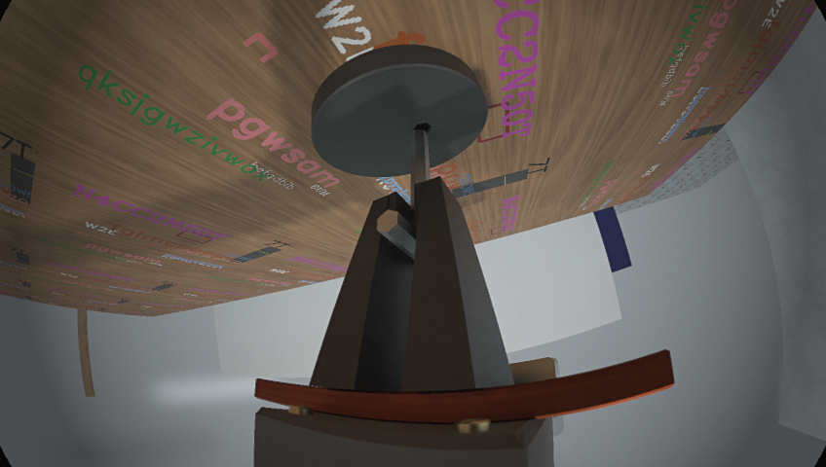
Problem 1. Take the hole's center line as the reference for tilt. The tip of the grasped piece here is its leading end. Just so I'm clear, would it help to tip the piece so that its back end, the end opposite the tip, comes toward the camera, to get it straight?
No
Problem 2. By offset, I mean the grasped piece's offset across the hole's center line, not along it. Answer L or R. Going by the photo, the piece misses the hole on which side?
L
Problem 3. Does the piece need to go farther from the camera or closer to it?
Closer to the camera, by 1.9 mm.
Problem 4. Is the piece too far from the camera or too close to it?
Too far from the camera, by 1.9 mm.
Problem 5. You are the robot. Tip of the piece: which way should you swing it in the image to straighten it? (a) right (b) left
b
